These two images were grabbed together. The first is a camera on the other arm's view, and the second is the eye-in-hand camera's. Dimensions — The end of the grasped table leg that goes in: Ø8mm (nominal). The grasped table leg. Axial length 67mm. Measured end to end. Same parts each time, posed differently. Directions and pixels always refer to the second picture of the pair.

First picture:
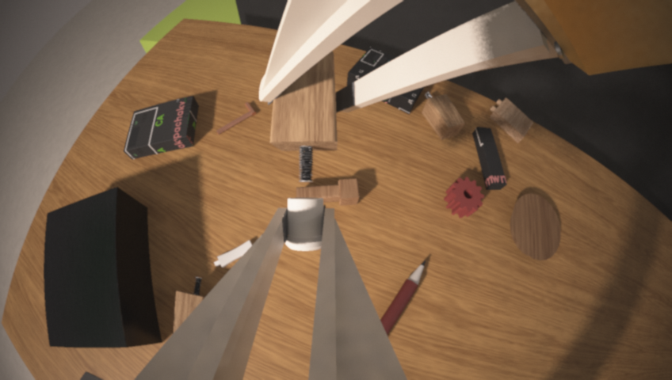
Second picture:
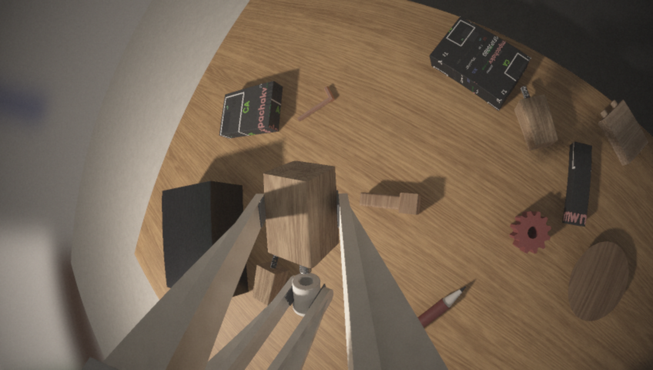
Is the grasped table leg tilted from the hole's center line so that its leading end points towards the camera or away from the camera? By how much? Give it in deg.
0°
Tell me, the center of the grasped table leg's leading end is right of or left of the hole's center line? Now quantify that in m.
right, 0.0003 m
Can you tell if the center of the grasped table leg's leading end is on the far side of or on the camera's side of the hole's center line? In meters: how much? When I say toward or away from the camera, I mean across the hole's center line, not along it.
camera's side, 0.0002 m

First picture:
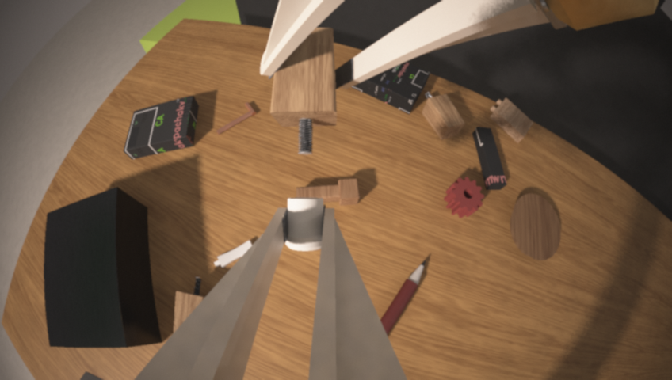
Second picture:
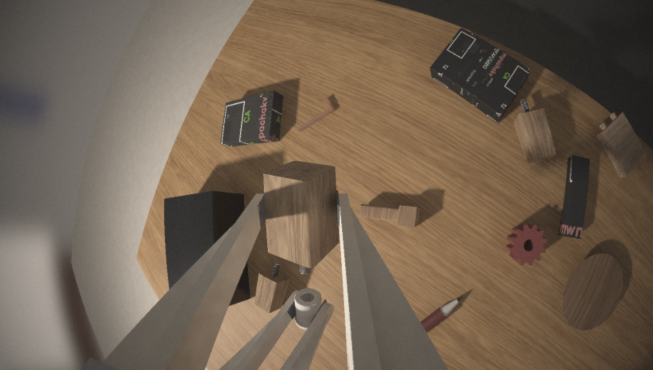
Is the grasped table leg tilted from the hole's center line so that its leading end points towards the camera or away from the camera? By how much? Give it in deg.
0°
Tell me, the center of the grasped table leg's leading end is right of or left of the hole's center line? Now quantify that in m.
0.0000 m
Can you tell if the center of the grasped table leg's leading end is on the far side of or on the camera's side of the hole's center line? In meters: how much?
0.0000 m

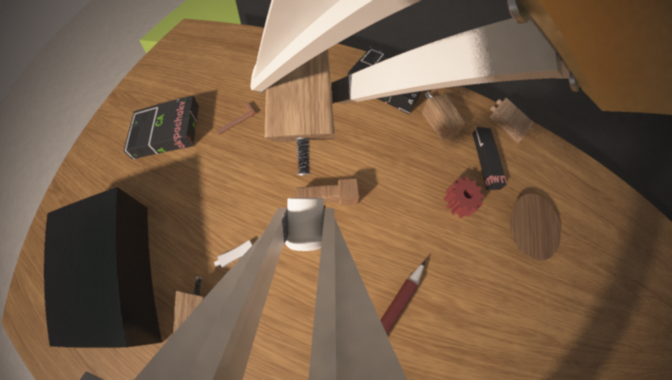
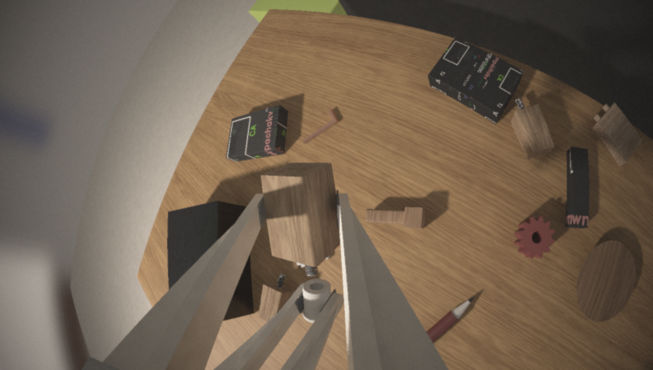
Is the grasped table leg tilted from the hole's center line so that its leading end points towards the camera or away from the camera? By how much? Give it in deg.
away, 3°
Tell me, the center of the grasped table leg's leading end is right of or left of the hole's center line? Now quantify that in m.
left, 0.0023 m
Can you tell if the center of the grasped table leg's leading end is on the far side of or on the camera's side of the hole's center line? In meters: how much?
camera's side, 0.0030 m

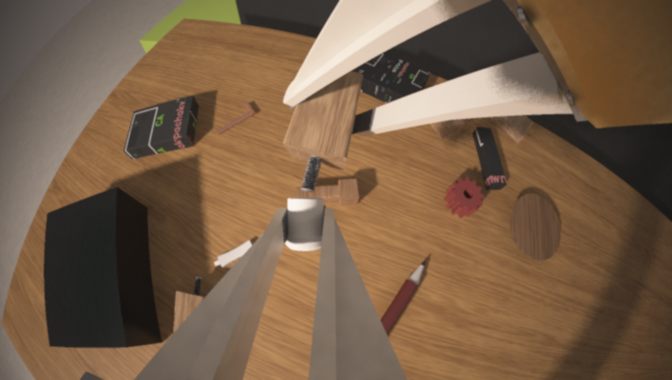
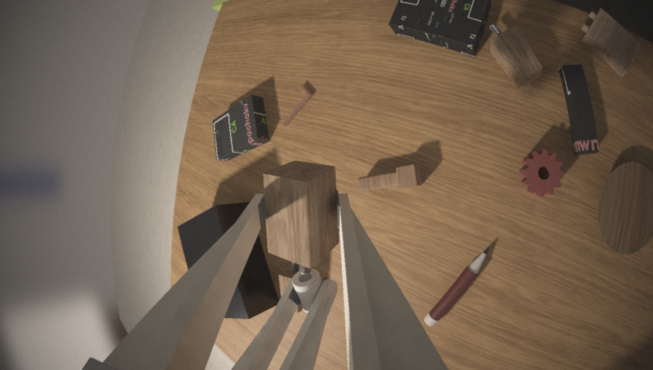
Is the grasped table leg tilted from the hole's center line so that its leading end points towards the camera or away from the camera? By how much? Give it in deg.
away, 5°
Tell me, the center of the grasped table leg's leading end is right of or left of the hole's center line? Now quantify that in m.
right, 0.0020 m
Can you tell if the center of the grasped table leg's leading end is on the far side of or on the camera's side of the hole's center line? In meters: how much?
far side, 0.0007 m

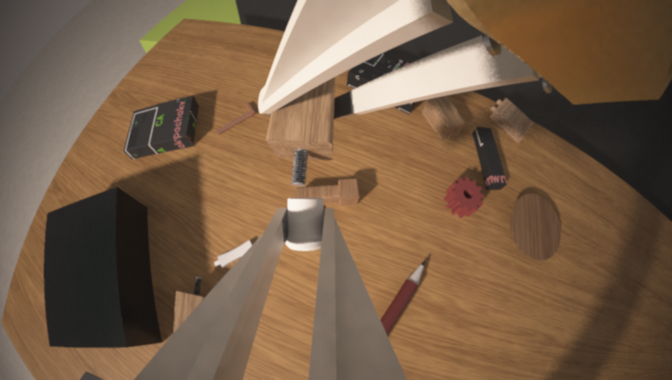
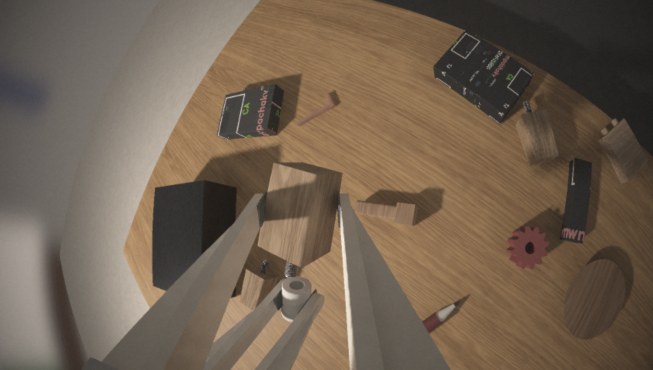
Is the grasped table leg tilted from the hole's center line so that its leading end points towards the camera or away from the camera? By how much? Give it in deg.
towards, 5°
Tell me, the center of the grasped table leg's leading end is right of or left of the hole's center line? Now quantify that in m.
left, 0.0037 m
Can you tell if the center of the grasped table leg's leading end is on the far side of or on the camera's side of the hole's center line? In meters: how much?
far side, 0.0010 m

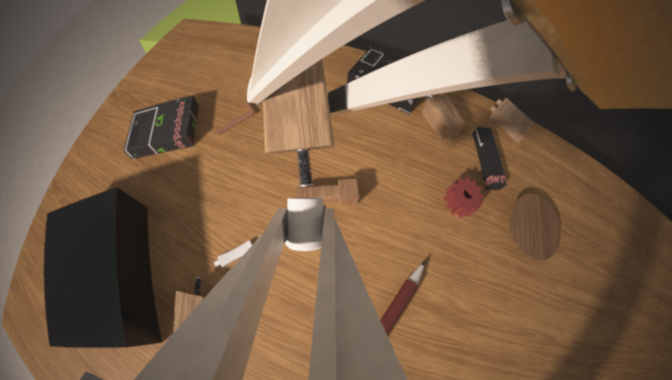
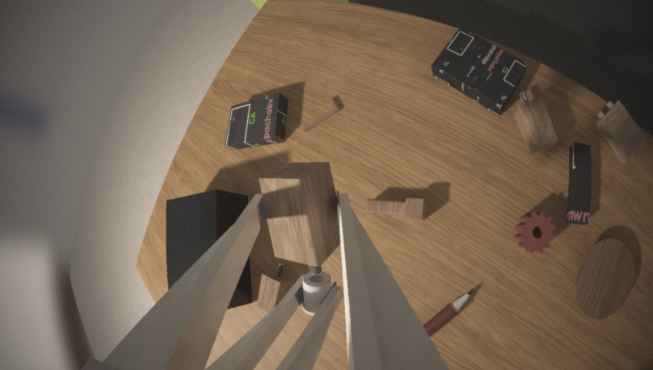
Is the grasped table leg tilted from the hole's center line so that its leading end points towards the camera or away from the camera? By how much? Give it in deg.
away, 2°
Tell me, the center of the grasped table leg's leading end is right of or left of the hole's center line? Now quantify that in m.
left, 0.0003 m
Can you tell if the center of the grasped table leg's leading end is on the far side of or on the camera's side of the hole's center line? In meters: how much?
camera's side, 0.0018 m
